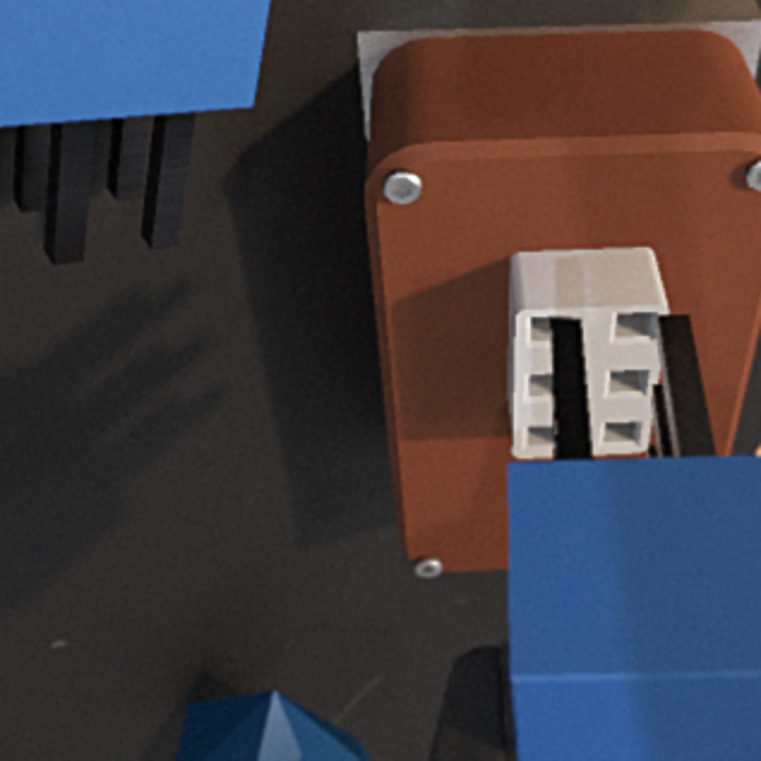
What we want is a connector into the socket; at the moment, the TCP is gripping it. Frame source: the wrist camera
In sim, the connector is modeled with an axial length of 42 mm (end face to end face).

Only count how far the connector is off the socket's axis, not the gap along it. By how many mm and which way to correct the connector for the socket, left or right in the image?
4 mm left
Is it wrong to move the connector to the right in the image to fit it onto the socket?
Yes
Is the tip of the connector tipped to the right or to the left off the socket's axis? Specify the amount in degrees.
4° right
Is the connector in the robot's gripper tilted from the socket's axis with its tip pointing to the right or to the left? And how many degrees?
4° right
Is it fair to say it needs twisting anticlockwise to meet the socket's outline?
No
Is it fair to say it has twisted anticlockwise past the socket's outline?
Yes
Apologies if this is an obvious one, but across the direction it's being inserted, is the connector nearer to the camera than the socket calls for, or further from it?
nearer
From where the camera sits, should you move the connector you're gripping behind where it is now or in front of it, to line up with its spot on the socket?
Behind
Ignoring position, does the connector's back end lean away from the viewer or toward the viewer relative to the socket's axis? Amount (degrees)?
0°
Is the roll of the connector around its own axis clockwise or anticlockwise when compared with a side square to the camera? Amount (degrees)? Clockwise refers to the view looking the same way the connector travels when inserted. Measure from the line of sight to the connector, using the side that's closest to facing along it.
5° clockwise
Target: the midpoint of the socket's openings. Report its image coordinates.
[586, 386]
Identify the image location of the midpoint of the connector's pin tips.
[616, 395]
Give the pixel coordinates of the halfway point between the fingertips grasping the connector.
[640, 645]
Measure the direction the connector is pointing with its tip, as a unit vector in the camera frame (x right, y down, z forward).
[0.00, -0.64, 0.77]
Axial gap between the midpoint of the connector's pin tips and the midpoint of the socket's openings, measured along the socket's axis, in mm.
19 mm
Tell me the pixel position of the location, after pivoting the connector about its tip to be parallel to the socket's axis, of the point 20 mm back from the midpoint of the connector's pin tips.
[644, 543]
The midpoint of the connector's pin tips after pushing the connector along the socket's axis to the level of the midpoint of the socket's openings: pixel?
[594, 282]
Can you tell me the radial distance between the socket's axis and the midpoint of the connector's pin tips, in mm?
21
